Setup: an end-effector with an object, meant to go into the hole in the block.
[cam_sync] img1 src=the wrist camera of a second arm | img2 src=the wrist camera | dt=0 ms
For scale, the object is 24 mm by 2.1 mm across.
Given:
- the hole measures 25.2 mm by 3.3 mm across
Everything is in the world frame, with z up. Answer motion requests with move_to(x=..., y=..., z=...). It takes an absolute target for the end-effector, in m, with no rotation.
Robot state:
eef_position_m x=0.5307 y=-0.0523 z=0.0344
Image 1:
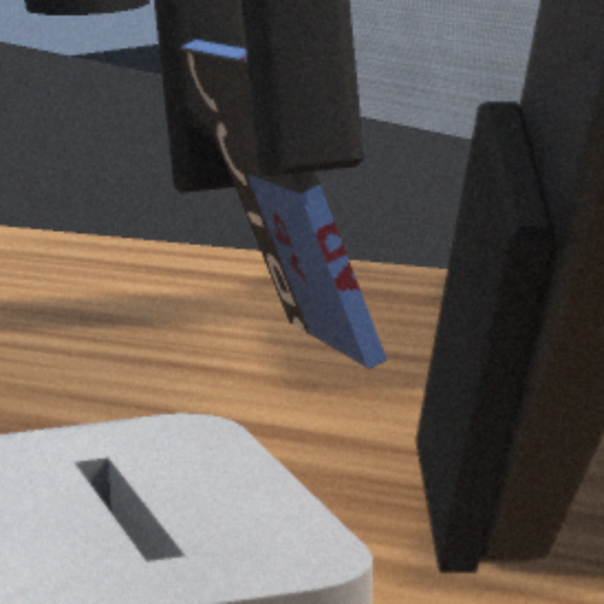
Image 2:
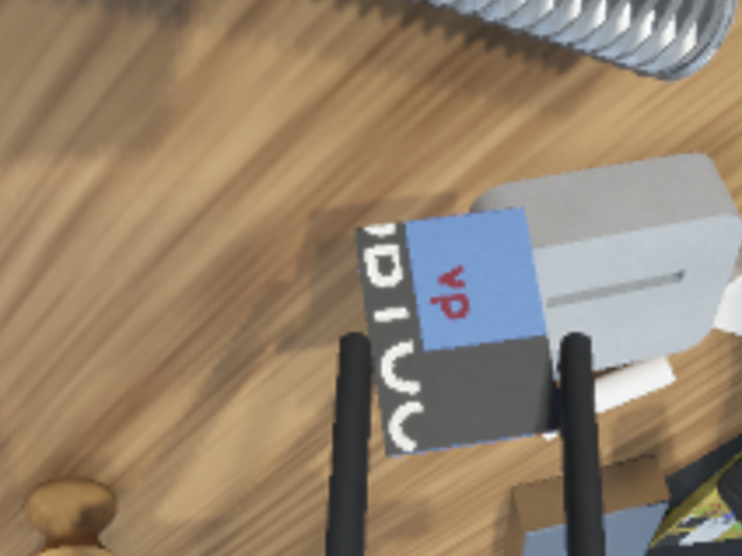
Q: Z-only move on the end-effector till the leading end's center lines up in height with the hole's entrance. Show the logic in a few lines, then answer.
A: Now at x=0.5307 y=-0.0523 z=0.0344
Move by x=0.0000 y=0.0000 z=-0.0026
x: 0.5307 + 0.0000 = 0.5307
y: -0.0523 + 0.0000 = -0.0523
z: 0.0344 - 0.0026 = 0.0318
So: move_to(x=0.5307, y=-0.0523, z=0.0318)
